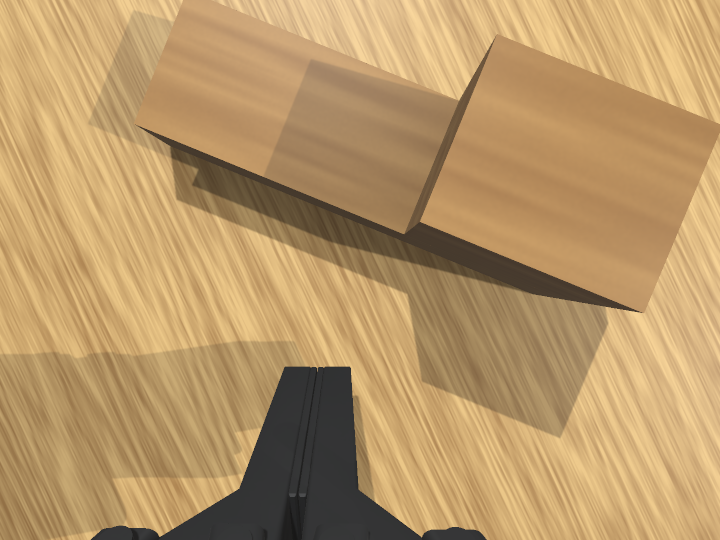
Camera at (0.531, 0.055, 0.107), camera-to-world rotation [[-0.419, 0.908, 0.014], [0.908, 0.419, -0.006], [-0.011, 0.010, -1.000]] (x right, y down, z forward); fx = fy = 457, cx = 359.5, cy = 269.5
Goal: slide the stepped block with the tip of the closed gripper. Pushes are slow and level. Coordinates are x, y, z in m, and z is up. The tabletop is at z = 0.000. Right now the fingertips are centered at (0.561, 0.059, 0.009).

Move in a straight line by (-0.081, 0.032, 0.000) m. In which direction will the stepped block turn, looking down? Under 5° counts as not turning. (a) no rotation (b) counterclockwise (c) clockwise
b
